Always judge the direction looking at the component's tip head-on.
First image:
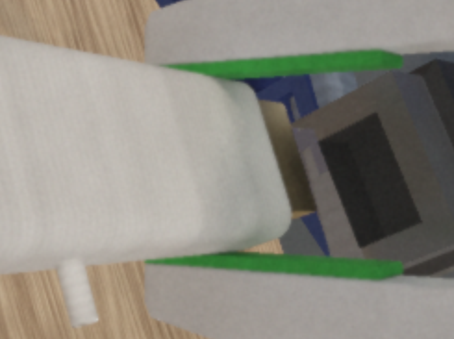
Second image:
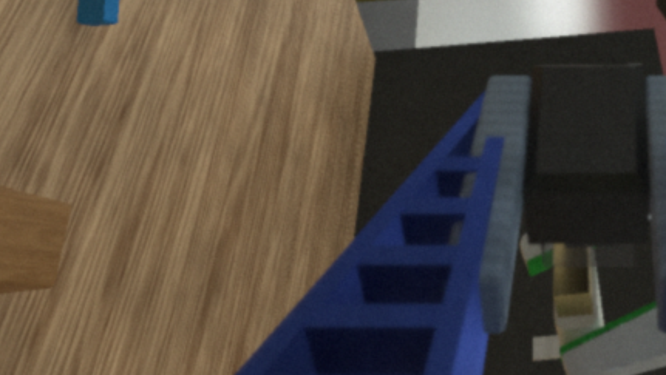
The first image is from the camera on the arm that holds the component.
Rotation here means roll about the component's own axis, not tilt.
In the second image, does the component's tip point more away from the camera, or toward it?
toward
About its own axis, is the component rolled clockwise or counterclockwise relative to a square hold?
clockwise
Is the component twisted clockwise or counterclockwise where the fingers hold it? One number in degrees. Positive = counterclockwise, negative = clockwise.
-20
